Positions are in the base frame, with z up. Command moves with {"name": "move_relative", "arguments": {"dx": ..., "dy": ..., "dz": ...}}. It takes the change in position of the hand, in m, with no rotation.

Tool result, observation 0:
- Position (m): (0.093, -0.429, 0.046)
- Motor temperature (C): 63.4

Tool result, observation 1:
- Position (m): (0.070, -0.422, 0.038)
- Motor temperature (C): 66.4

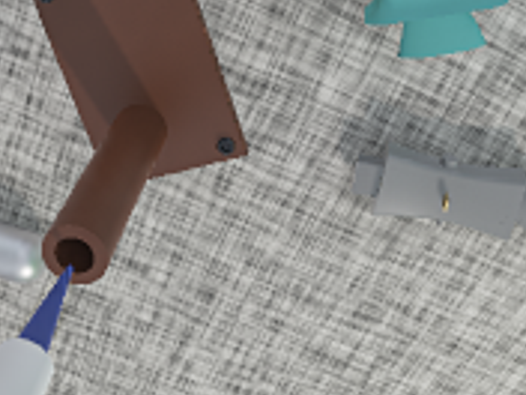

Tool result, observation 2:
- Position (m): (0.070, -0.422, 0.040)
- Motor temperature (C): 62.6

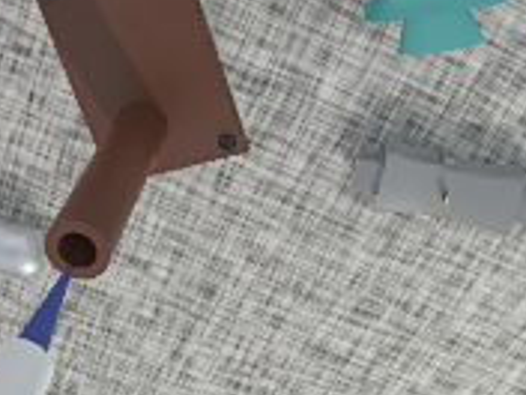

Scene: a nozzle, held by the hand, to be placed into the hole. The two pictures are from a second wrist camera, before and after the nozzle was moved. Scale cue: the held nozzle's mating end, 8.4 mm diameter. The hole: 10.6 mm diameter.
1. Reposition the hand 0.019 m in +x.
{"name": "move_relative", "arguments": {"dx": 0.019, "dy": 0.000, "dz": 0.000}}
